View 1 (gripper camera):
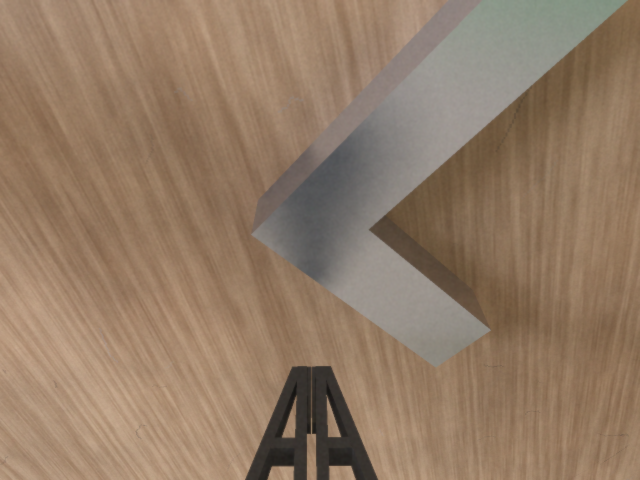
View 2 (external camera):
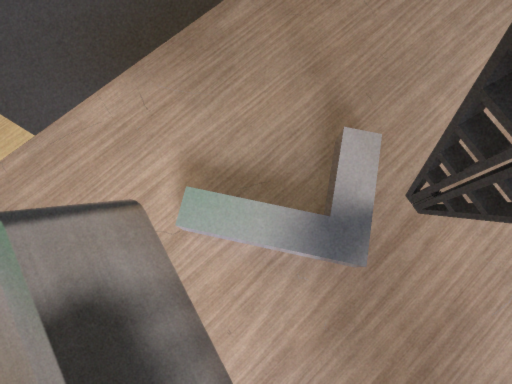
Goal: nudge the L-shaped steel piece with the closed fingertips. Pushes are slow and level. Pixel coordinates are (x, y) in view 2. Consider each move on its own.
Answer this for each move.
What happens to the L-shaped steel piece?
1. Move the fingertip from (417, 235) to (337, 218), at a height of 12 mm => It slides along with almost no turn.
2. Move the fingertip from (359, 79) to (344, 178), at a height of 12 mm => It slides, and turns clockwise by about 15° (seen from above).
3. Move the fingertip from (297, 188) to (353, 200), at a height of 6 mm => It slides, and turns clockwise by about 10° (seen from above).
